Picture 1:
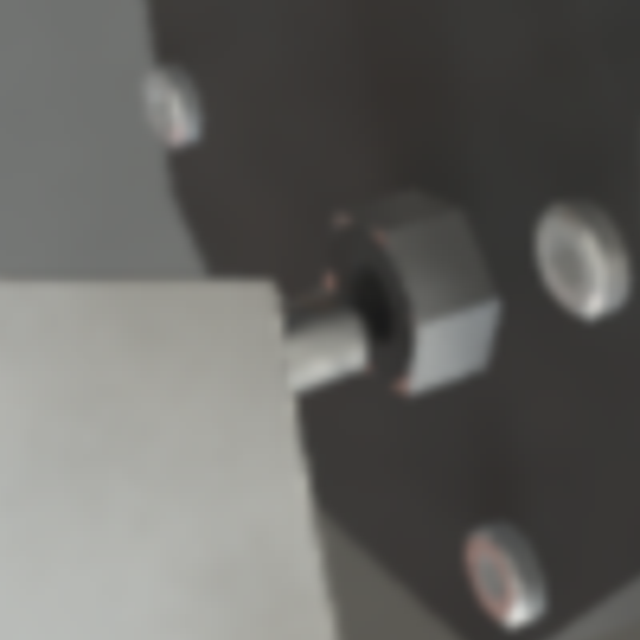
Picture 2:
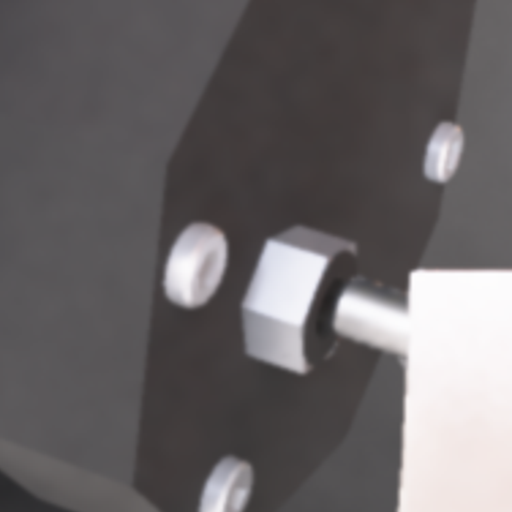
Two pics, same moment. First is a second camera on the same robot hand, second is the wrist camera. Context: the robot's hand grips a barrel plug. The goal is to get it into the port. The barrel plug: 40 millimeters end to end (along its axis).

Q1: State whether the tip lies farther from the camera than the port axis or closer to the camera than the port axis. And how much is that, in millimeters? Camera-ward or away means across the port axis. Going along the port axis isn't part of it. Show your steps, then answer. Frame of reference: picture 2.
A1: Picture 2: tip at (341, 303), port at (329, 307)
Picture 1: tip at (353, 324), port at (372, 302)
Let g be the gap along the axis, d the offset away from picture 2's camera, and s the offset downward in picture 2
s ≈ -0.7 mm
In picture 2 it looks 0.9 mm out along the axis: 0.95 g + 0.32 d = 0.9
In picture 1 it looks 1.0 mm across the axis (down is positive): -0.98 d + 0.22 s = 1.0
Solving: g = 1.3 mm, d = -1.2 mm
So: closer, 1.2 mm

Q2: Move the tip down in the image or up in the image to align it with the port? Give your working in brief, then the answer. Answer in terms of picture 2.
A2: Tip at (341, 303), port at (329, 307)
Gap along the axis ≈ 1.3 mm
Pushed straight in, it lands at (328, 298)
Its miss has a component of 7.9 px up in the image
Scale that way ≈ 11.2 px/mm
Offset = 7.9 / 11.2 = 0.7 mm
So: down
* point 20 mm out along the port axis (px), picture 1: (92, 393)
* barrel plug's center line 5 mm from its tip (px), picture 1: (287, 348)
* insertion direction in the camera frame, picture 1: [0.91, -0.26, 0.31]
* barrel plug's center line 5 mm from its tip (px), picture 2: (391, 320)
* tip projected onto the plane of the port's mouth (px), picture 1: (371, 318)

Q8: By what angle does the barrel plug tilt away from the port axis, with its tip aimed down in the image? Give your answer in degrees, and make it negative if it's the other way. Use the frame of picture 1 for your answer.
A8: -2

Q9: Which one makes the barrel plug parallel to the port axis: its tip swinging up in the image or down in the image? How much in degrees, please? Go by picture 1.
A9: down, 2°

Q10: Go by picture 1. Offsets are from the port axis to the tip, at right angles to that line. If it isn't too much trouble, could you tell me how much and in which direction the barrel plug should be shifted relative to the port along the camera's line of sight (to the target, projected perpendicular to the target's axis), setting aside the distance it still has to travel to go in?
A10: 1.0 mm toward the camera

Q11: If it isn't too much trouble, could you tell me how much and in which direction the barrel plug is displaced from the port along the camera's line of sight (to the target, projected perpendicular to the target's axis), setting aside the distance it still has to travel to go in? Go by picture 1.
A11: 1.0 mm away from the camera
